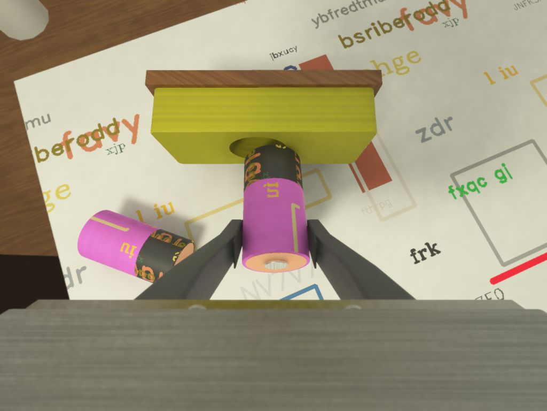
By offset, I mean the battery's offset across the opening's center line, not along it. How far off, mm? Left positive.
-8.3 mm

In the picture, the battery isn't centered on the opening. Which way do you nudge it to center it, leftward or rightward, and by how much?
Leftward, 8.3 mm

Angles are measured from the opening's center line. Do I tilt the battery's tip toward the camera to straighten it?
Yes.

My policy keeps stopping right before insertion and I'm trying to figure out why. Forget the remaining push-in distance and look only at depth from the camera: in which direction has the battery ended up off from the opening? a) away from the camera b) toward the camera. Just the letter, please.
a

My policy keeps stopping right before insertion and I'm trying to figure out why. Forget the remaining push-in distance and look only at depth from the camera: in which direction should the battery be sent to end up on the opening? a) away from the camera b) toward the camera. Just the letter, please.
b

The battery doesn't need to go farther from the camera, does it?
No, it doesn't.
